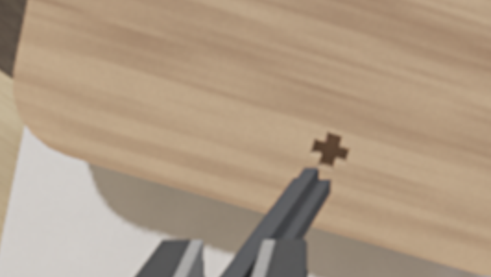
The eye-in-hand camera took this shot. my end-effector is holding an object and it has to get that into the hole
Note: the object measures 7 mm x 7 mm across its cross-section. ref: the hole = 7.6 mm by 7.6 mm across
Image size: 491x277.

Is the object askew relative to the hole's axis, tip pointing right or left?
Right
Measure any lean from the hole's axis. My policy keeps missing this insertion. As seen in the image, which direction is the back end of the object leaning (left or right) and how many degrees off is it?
Left, 8 degrees
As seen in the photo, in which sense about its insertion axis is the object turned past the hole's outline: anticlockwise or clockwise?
anticlockwise
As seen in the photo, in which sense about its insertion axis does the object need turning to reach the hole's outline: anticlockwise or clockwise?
clockwise
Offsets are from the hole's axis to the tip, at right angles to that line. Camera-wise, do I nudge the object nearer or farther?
farther
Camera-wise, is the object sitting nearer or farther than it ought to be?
nearer
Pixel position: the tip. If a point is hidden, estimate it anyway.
(312, 185)
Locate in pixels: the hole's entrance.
(330, 151)
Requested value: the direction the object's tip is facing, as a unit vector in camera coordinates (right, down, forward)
[0.13, -0.28, 0.95]
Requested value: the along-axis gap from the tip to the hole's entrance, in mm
26 mm
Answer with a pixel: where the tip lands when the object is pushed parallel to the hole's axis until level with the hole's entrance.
(321, 142)
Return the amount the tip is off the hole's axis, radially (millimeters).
3 mm
